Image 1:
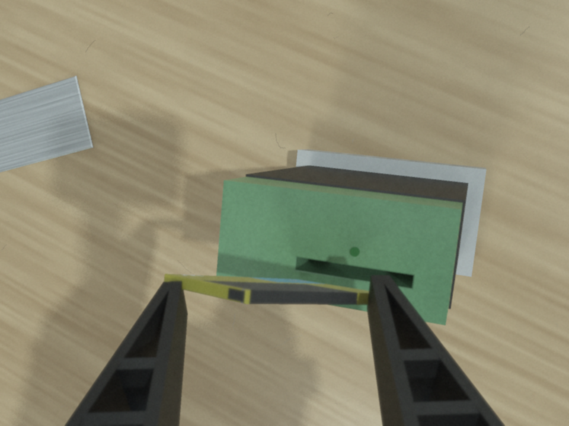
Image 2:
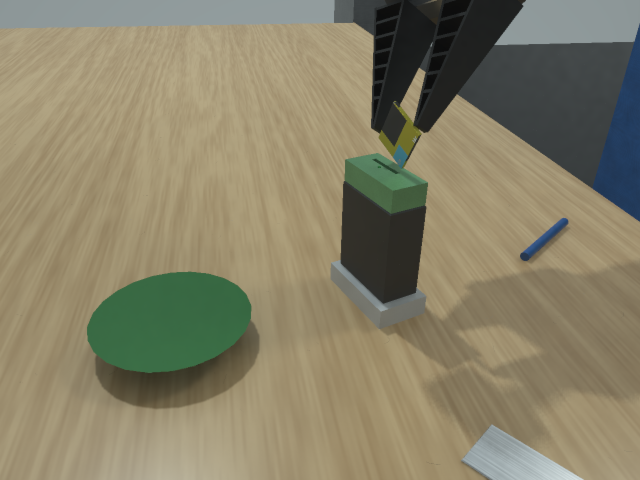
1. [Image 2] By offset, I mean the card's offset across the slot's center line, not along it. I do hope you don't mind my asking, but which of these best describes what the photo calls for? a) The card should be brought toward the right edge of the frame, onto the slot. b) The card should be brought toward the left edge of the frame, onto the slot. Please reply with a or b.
b

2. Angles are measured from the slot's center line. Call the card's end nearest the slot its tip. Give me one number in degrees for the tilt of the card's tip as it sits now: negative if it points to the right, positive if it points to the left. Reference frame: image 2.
+13°

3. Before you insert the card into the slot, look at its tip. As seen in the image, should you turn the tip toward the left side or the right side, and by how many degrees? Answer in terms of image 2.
The right side, 13 degrees

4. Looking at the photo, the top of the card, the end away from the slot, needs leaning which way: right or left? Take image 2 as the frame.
left

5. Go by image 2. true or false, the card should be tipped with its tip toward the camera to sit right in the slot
true

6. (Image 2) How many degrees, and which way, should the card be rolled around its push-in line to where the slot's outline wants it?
6° clockwise.

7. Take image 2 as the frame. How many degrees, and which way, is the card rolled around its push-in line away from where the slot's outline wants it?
6° counterclockwise.

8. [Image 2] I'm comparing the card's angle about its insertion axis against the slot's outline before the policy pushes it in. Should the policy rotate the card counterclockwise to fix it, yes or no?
No.
